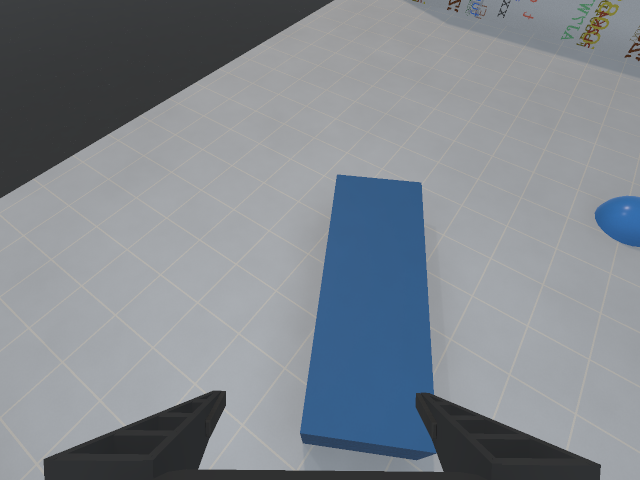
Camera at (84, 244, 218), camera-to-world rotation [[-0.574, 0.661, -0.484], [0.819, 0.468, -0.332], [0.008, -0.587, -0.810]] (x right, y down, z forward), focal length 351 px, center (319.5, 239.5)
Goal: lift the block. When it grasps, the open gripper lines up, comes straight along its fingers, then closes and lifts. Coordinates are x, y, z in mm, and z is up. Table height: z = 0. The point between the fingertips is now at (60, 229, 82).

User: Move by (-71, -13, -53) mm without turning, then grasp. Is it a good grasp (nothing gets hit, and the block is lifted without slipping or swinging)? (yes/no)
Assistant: yes

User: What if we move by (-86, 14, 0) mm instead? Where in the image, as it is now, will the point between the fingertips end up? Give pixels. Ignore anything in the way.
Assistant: (451, 254)

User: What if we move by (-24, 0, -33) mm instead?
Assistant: (349, 368)
